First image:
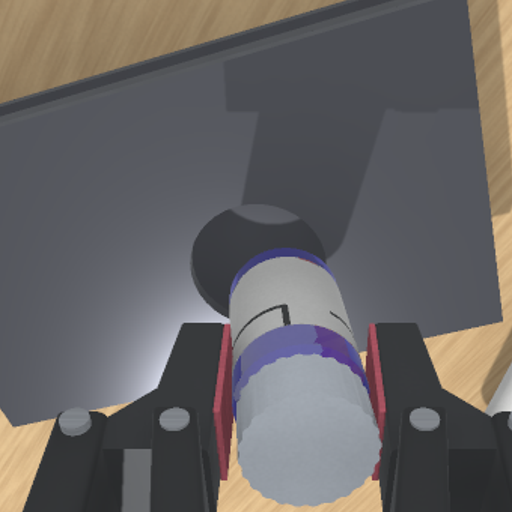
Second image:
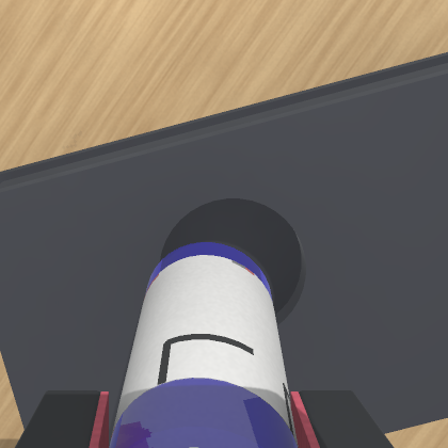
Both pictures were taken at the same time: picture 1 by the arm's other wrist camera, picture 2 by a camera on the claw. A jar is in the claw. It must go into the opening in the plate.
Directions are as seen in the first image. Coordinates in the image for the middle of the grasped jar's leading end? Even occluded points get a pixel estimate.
(283, 295)
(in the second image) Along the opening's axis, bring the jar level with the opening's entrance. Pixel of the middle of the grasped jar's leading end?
(204, 267)
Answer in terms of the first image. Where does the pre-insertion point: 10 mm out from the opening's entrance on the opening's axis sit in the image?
(256, 289)
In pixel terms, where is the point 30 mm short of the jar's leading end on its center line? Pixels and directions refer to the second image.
(204, 418)
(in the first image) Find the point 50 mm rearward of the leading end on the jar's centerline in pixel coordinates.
(305, 423)
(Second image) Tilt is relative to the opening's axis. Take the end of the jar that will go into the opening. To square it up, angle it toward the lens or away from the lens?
Away from the lens
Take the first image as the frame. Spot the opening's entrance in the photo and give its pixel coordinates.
(258, 268)
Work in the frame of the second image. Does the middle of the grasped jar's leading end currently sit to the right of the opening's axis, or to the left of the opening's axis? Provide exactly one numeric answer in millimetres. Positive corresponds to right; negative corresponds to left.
-6
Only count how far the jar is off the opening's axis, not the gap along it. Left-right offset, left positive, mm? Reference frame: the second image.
6 mm
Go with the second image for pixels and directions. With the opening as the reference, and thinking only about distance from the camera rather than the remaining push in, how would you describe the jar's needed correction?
Further from the camera
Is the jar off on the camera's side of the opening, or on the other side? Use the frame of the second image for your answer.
the camera's side
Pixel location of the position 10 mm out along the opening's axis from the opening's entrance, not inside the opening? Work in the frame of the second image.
(238, 293)
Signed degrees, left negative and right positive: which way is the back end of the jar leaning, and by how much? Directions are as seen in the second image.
-6°
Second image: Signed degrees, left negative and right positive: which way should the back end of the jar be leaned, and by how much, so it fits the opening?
+6°
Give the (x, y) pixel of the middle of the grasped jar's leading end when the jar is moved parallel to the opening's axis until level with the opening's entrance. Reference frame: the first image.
(284, 270)
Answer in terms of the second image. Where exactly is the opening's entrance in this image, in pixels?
(232, 270)
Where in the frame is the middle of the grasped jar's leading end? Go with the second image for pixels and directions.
(208, 295)
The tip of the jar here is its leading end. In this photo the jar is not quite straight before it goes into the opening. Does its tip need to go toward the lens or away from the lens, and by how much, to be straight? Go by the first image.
Toward the lens, 5°
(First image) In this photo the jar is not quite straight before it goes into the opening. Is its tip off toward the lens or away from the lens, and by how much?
Away from the lens, 5°
